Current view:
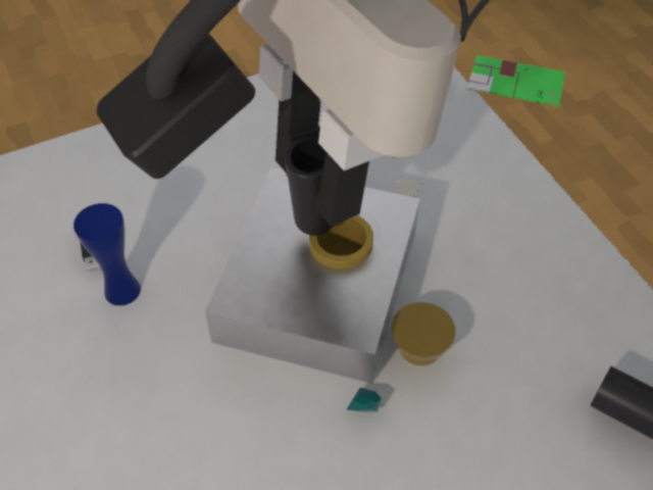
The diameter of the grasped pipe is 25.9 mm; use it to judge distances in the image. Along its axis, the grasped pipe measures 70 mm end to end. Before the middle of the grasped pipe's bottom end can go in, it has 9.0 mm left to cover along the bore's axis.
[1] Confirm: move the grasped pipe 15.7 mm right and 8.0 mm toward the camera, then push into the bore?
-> No. Swing the grasped pipe's top 13° away from the camera, pivoting on its bottom. Then make that move, and guide it straight in.
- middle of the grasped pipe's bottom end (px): [315, 216]
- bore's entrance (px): [341, 236]
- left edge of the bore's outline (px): [316, 236]
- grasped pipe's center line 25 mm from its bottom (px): [313, 196]
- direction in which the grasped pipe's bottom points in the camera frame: [0.03, 0.42, 0.90]
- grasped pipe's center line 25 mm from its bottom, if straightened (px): [314, 188]
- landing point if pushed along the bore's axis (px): [315, 225]
